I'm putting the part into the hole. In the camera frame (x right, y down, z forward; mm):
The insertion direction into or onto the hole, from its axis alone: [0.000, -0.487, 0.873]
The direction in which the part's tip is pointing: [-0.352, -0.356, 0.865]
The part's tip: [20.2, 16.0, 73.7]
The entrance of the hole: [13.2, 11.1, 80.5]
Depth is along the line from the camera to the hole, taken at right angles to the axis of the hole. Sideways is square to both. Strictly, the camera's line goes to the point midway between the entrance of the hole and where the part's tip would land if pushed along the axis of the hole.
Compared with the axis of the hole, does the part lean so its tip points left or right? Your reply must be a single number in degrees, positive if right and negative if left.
-22
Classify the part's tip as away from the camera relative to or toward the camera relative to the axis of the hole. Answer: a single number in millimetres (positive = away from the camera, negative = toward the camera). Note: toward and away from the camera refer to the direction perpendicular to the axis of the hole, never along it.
3.1
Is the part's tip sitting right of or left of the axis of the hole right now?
right
